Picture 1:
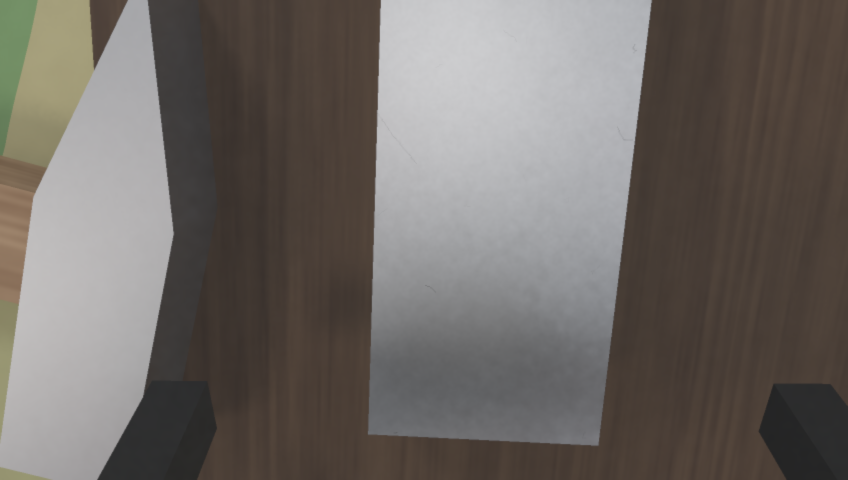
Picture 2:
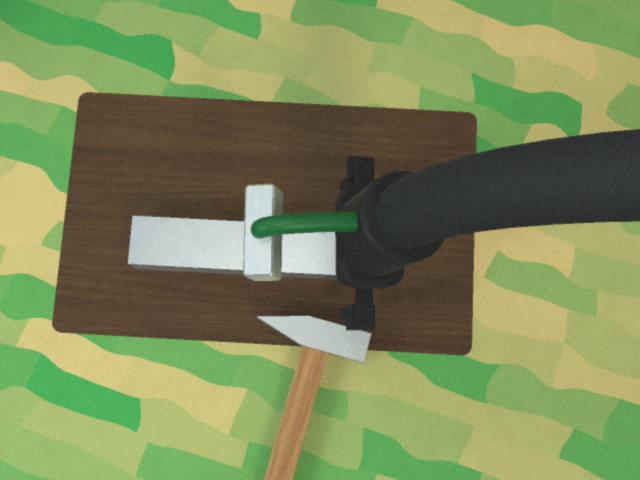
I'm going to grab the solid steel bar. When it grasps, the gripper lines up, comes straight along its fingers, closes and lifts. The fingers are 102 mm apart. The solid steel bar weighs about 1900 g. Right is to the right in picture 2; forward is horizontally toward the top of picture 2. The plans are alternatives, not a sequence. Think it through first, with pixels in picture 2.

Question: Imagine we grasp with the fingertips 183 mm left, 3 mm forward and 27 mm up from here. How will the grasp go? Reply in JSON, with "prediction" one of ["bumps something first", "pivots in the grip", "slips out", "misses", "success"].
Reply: Open fingertips: [125, 302] and [131, 183]
Their height above the table: 55 mm
Way in: clear.
Between the pads: nothing. They close 25 mm short of it.
Answer: {"prediction": "misses"}

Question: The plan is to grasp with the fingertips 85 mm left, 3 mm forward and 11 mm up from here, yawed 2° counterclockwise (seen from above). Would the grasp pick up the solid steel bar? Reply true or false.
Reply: Open fingertips: [246, 187] and [247, 304]
Their height above the table: 39 mm
Way in: clear.
Between the pads: nothing. They close 8 mm short of it.
Answer: false
